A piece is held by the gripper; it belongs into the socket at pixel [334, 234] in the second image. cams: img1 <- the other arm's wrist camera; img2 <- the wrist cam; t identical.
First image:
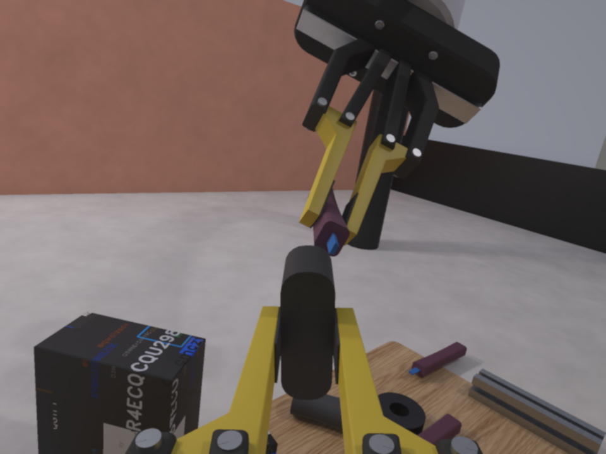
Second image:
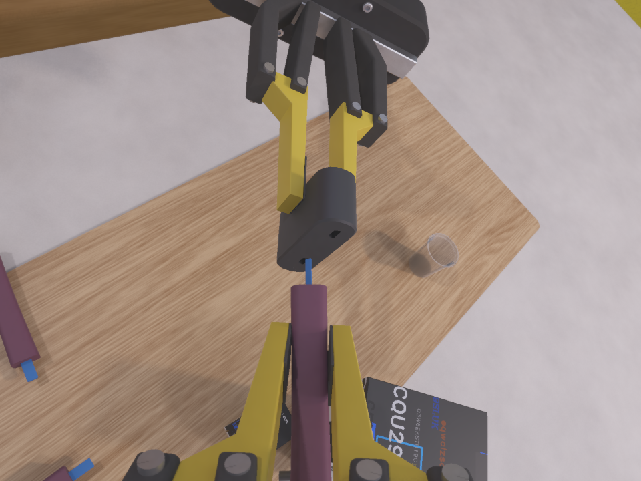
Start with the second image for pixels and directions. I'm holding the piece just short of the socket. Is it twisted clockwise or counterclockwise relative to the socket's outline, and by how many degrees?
Counterclockwise, 27 degrees.

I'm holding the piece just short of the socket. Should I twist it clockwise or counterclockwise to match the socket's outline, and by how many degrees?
Clockwise, 27 degrees.

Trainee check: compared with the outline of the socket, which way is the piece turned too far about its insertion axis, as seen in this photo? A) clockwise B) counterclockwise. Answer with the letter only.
B

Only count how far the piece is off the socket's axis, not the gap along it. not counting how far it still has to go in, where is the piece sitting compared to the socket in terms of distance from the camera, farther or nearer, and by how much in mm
nearer, 6.5 mm

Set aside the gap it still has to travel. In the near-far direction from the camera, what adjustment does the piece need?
Move it farther from the camera.

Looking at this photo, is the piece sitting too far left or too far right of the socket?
It's sitting too far left.

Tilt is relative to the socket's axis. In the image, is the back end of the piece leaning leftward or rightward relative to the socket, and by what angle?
Rightward, 2°

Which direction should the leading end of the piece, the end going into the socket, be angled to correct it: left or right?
right

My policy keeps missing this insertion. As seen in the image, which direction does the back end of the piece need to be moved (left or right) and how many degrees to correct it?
Left, 2 degrees
